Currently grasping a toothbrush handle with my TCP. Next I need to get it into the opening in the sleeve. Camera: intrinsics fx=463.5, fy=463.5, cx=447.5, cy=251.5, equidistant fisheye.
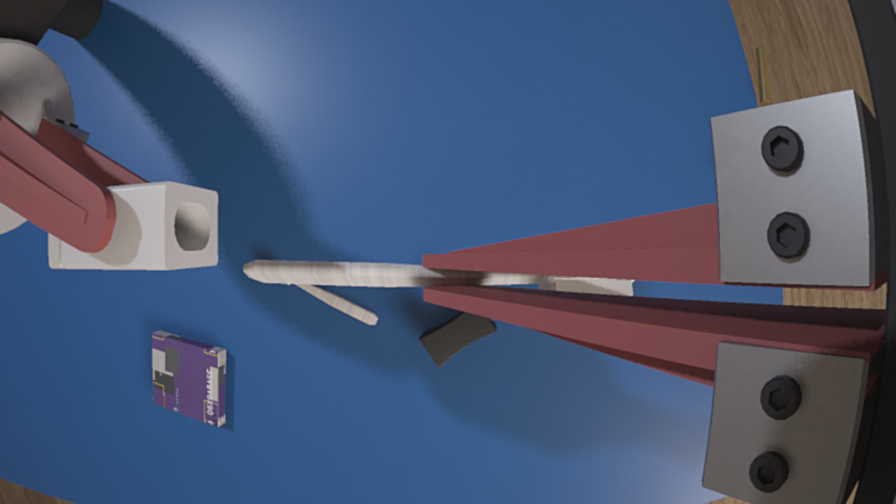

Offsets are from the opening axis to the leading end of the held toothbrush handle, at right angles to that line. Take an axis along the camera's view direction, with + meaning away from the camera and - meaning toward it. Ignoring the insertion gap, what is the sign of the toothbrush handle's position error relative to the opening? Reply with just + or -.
+
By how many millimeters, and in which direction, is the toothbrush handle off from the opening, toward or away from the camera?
21.1 mm away from the camera
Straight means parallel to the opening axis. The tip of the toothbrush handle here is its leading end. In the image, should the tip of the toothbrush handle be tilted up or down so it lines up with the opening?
down
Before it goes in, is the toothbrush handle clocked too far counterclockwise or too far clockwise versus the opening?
clockwise
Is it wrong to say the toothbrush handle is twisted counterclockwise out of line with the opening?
Yes
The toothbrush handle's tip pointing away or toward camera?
away
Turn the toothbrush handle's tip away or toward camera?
toward
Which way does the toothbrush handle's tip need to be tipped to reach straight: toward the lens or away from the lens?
Toward the lens, by 2°.
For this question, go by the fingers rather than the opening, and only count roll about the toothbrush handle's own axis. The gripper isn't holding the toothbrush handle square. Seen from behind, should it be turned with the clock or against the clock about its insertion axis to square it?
It should be turned against the clock.
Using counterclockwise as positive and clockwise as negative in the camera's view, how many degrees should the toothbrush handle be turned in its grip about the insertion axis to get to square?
+25°
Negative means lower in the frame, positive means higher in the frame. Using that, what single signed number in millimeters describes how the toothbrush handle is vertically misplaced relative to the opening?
-11.9 mm
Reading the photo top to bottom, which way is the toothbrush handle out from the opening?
Toward the bottom
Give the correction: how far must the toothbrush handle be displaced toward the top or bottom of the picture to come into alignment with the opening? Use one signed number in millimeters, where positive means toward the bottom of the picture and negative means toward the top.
-11.9 mm
